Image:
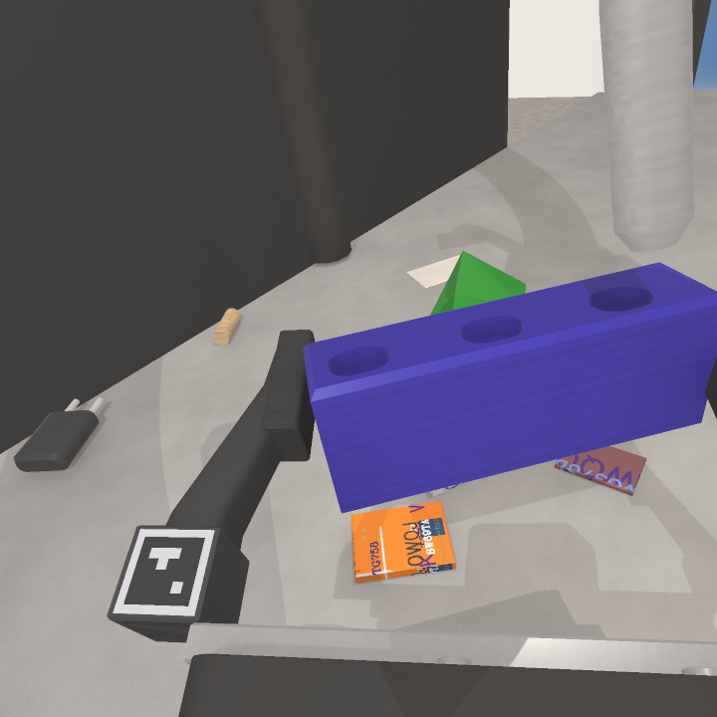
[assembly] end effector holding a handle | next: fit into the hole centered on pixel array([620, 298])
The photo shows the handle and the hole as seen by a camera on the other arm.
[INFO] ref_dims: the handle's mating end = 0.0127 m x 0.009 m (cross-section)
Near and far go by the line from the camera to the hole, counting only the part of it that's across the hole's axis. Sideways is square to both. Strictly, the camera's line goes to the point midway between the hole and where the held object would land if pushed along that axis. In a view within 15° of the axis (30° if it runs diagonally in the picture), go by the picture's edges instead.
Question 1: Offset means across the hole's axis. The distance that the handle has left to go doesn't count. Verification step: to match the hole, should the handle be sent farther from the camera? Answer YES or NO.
YES

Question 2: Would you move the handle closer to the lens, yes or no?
No

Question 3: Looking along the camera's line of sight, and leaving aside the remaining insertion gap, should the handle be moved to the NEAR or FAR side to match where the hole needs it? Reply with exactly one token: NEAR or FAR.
FAR

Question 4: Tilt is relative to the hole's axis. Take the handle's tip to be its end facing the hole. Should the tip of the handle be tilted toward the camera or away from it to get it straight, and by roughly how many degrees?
Away from the camera, 7°

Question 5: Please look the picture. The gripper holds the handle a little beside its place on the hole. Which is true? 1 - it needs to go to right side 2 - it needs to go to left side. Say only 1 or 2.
2

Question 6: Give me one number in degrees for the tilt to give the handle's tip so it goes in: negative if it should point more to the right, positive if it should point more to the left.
+9°
